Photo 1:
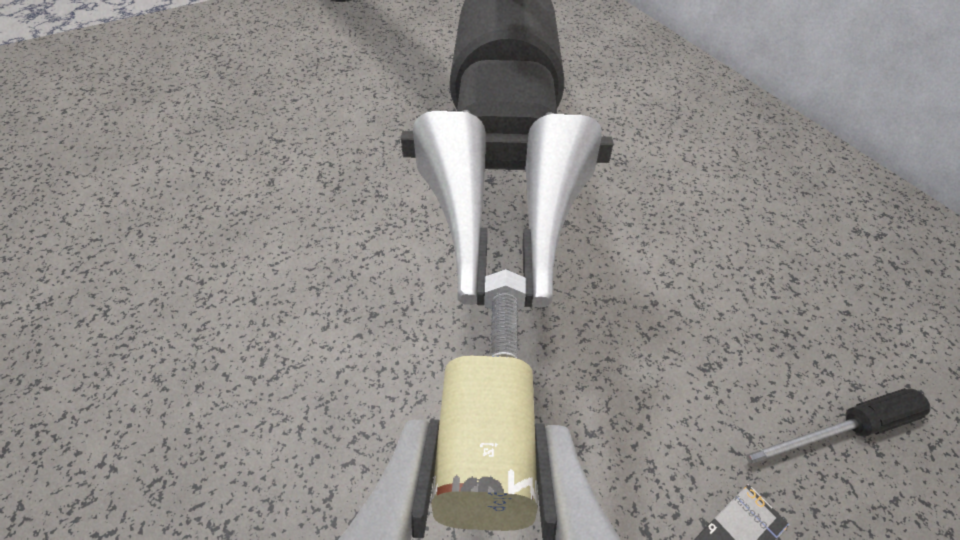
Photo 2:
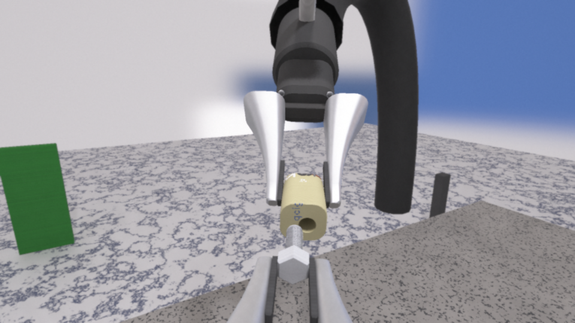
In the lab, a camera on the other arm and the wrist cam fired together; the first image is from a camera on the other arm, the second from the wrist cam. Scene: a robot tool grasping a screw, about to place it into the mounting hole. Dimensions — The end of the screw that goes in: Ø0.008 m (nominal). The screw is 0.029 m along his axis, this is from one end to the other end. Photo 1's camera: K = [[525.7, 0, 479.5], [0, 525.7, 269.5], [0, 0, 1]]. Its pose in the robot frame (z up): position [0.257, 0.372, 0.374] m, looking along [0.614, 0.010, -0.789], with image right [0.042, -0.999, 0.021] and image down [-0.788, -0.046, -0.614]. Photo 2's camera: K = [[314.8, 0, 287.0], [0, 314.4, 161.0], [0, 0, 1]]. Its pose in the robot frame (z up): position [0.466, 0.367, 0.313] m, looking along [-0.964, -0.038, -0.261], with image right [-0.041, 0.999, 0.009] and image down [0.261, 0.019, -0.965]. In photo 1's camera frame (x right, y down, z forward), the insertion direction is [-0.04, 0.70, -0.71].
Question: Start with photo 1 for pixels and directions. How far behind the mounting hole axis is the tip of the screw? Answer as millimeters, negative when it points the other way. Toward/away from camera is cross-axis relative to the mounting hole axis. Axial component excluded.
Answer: -0.6
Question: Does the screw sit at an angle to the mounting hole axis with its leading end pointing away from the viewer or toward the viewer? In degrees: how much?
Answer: 4° away
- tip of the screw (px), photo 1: (503, 361)
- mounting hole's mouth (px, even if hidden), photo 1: (481, 382)
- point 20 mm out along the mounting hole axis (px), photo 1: (483, 325)
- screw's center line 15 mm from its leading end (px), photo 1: (504, 318)
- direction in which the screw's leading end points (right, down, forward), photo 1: [-0.04, 0.75, -0.66]
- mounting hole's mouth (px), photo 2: (307, 225)
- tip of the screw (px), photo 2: (294, 231)
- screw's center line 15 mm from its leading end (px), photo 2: (293, 250)
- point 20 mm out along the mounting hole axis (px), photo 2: (307, 251)
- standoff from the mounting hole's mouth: 6.8 mm
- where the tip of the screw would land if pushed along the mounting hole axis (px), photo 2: (294, 223)
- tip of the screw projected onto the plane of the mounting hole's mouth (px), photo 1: (503, 381)
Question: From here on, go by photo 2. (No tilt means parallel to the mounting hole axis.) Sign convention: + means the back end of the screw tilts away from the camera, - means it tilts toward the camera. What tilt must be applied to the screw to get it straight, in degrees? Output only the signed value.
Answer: +4
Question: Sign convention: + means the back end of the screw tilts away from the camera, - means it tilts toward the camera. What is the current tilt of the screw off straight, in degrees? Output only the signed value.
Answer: -4
